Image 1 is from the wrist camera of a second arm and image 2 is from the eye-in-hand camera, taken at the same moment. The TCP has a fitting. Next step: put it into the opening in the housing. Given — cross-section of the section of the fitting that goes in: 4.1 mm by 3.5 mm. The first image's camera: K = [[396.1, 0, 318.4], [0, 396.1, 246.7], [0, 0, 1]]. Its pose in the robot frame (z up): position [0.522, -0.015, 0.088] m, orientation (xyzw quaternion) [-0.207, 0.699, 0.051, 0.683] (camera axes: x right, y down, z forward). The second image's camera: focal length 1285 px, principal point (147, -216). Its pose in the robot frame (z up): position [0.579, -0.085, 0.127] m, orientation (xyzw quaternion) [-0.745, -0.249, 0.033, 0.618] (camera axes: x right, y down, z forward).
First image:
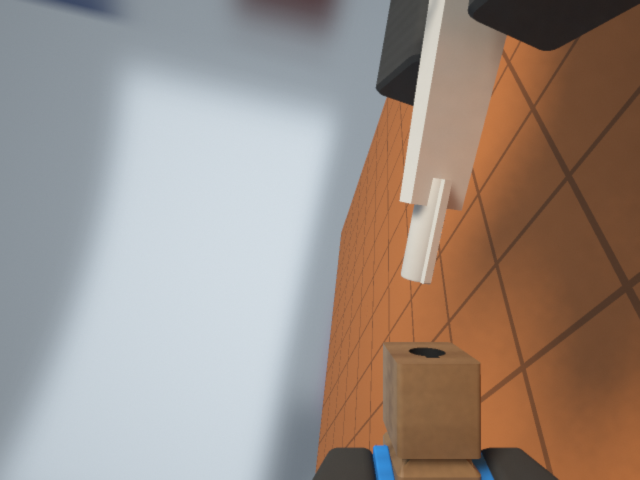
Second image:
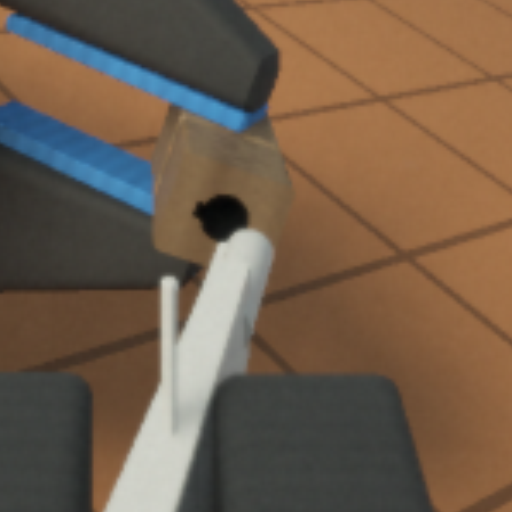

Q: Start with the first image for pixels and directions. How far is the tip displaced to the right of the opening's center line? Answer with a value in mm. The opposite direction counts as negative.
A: -1.2

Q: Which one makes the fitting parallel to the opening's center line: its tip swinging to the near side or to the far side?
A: near side

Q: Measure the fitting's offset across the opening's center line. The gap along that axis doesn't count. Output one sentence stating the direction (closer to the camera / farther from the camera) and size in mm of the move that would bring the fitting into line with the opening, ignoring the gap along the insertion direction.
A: Move it 0.9 mm closer to the camera.

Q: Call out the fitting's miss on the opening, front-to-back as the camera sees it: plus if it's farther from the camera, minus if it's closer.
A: +0.9 mm

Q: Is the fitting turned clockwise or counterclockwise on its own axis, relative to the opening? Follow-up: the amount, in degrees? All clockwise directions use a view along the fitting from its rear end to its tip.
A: counterclockwise, 19°

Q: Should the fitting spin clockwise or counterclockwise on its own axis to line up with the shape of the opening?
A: clockwise

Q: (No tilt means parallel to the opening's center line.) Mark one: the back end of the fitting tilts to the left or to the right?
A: right

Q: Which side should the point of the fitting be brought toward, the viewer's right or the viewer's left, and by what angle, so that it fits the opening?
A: The viewer's right, 11°

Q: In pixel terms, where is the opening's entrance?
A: (427, 351)

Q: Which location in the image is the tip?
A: (415, 278)

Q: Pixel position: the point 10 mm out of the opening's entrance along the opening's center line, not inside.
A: (426, 262)

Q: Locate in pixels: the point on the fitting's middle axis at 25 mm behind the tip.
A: (462, 46)

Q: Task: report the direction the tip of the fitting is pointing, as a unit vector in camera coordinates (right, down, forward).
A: [-0.15, 0.97, 0.18]

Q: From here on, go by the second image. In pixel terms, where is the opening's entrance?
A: (224, 218)

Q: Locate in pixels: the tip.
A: (250, 250)

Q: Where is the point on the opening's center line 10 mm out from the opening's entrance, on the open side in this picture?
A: (233, 267)

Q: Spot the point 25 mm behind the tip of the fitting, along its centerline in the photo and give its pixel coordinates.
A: (184, 454)

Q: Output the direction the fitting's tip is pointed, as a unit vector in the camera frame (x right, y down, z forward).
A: [0.22, -0.10, 0.97]

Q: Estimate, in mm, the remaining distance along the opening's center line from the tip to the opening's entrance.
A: 8.1 mm

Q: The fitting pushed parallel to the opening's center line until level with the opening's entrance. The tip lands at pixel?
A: (241, 212)

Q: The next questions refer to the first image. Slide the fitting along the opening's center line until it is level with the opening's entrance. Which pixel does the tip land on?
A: (416, 349)
